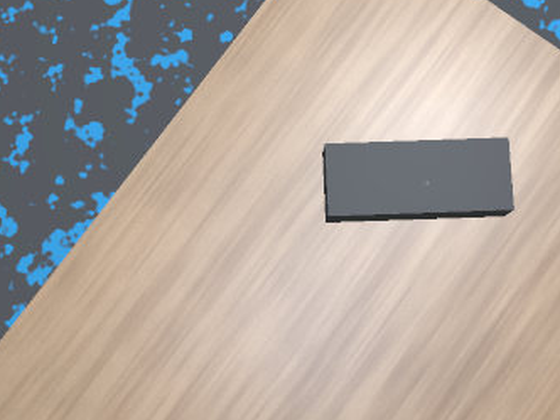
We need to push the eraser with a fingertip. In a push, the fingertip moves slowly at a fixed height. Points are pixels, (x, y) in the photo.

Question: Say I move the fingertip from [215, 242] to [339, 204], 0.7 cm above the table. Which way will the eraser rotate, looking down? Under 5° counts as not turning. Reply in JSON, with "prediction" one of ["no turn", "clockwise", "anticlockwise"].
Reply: {"prediction": "no turn"}
